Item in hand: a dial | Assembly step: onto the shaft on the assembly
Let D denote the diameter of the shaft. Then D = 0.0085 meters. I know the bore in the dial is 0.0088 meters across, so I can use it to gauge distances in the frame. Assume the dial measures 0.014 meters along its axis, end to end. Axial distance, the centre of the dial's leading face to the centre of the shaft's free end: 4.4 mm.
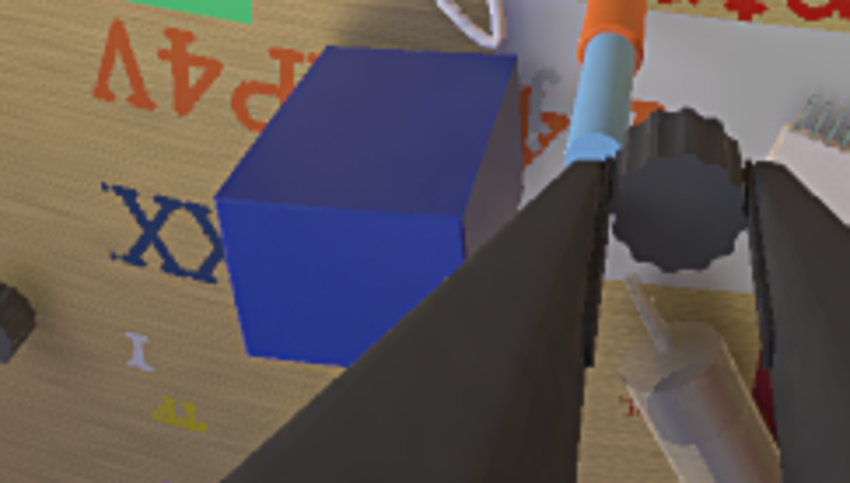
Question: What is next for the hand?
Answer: Move the dial 11.2 mm left and 2.7 mm away from the camera. Then push it straight on.
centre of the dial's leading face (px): [678, 164]
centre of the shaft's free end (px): [595, 160]
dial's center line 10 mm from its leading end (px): [678, 199]
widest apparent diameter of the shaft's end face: 62 px
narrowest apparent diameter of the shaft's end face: 53 px
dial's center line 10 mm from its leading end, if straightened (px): [679, 202]
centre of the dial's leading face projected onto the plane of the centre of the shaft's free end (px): [678, 149]
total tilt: 2 degrees
